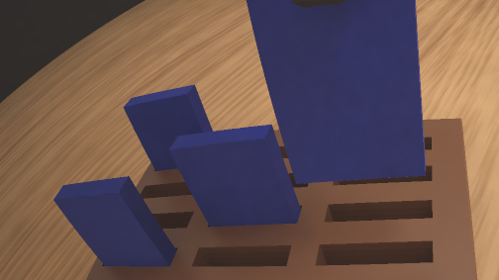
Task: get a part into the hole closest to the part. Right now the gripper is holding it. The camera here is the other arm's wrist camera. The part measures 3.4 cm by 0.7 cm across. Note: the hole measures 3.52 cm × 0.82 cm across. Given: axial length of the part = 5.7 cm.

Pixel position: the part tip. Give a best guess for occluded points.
(360, 171)
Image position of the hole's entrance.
(373, 253)
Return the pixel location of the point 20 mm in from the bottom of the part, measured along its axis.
(348, 105)
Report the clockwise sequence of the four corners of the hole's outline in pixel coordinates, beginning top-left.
(319, 244), (432, 240), (433, 262), (315, 265)
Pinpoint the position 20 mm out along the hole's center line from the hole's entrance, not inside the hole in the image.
(362, 206)
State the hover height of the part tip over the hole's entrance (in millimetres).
27 mm
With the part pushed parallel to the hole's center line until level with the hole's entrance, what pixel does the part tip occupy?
(375, 239)
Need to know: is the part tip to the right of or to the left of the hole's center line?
Right
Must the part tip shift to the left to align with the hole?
Yes
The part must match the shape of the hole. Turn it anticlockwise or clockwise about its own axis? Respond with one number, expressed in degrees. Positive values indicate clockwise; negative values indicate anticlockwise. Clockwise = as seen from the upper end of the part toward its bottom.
1
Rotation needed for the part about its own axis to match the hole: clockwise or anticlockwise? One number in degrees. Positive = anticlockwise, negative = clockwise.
-1
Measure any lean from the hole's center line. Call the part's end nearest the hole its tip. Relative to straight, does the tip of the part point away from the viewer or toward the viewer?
toward
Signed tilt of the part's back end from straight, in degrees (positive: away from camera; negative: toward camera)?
+2°
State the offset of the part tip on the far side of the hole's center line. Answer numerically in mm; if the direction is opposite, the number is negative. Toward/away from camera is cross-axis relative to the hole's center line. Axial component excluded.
5
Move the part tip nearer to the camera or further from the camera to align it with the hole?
Nearer
